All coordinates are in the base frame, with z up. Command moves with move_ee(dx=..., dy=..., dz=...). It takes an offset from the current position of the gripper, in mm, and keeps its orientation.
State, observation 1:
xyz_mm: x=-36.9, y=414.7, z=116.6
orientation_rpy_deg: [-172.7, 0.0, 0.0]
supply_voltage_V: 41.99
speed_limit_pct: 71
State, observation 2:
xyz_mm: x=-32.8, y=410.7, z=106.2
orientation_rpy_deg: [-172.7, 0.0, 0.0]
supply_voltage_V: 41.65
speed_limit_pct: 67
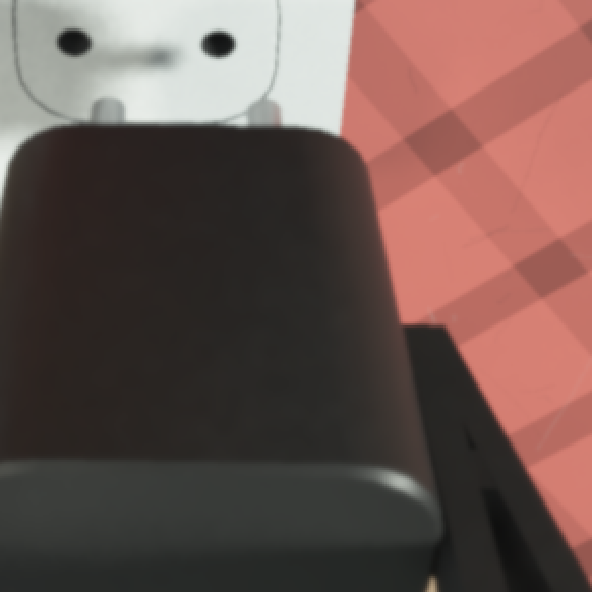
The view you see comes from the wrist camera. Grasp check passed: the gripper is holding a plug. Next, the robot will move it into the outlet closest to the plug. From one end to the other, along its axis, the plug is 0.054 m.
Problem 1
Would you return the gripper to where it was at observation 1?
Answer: move_ee(dx=-4.1, dy=4.0, dz=10.4)
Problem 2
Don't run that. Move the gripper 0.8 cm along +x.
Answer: move_ee(dx=8.0, dy=0.0, dz=0.0)
